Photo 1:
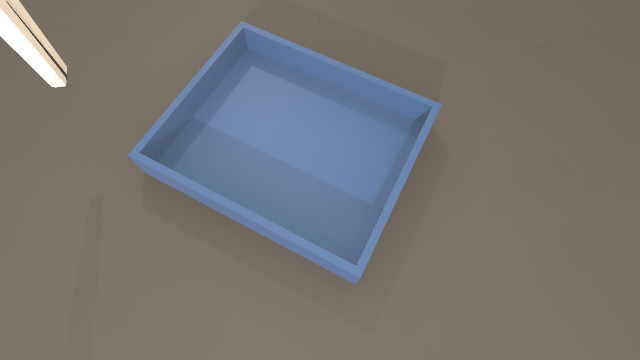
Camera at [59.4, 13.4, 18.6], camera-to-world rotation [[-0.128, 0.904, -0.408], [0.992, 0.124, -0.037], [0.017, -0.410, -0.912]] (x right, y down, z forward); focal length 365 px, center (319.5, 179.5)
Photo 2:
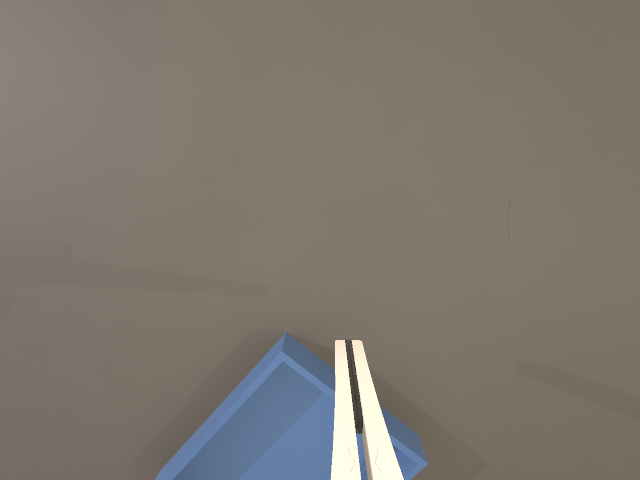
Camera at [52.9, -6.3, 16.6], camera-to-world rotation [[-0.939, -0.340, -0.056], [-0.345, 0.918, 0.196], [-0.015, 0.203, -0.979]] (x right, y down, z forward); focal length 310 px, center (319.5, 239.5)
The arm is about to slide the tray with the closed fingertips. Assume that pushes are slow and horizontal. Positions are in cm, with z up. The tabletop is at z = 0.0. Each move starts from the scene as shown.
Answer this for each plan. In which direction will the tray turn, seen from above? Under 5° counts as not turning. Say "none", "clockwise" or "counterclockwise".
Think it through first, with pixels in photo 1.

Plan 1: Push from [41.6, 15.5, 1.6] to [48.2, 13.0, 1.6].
Center of mass: [292, 142]
Path: [385, 38] to [334, 121]
Looking along the push, its line passes 1.7 cm left of the center of mass.
Pushing on the left turns it clockwise.
Answer: clockwise

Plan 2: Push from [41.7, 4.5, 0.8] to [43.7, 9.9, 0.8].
Center of mass: [292, 142]
Path: [214, 29] to [292, 63]
Looking along the push, its line passes 4.8 cm left of the center of mass.
Pushing on the left turns it clockwise.
Answer: clockwise

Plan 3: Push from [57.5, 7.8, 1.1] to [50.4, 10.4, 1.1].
Center of mass: [292, 142]
Path: [199, 282] to [281, 155]
The line of the push goes through the center of mass.
That leaves almost no lever to turn it.
Answer: none

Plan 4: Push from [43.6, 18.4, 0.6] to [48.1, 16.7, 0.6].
Center of mass: [292, 142]
Path: [427, 78] to [397, 136]
Looking along the push, its line passes 5.1 cm left of the center of mass.
Pushing on the left turns it clockwise.
Answer: clockwise

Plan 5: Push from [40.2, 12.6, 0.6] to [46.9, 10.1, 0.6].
Center of mass: [292, 142]
Path: [341, 28] to [287, 107]
Looking along the push, its line passes 1.4 cm right of the center of mass.
Pushing on the right turns it counterclockwise.
Answer: counterclockwise

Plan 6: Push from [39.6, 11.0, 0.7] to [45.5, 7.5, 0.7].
Center of mass: [292, 142]
Path: [318, 18] to [248, 82]
Looking along the push, its line passes 4.8 cm right of the center of mass.
Pushing on the right turns it counterclockwise.
Answer: counterclockwise
